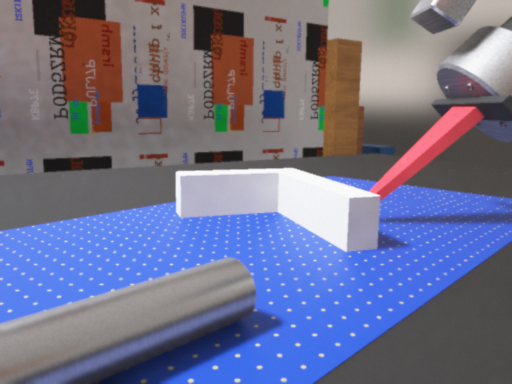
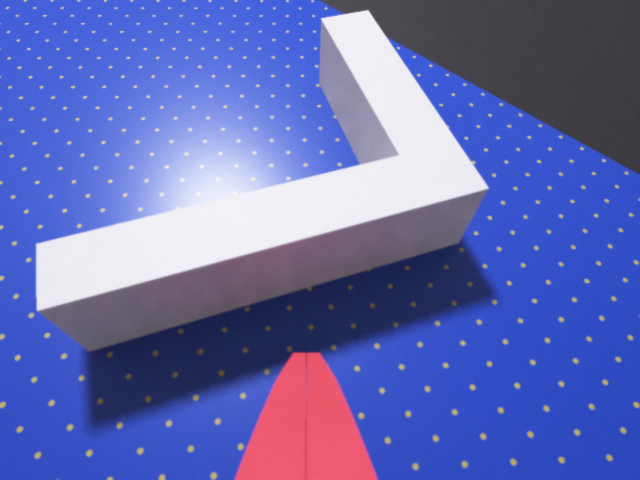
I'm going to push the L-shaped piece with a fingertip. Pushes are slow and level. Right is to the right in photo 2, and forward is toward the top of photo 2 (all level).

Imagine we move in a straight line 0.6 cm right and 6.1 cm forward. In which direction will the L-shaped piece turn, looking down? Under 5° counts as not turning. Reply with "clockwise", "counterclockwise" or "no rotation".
no rotation

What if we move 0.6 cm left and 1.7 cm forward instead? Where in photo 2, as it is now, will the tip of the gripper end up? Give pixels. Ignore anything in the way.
[287, 303]
